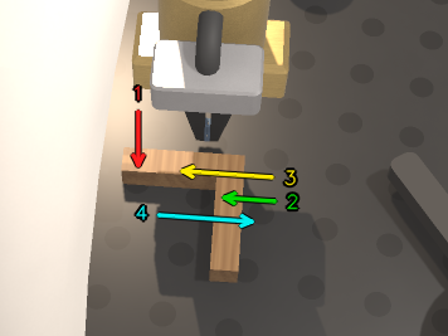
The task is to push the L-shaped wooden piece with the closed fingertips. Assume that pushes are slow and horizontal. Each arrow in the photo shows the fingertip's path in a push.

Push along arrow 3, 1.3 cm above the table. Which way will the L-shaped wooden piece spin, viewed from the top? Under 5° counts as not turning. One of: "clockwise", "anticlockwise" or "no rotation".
anticlockwise
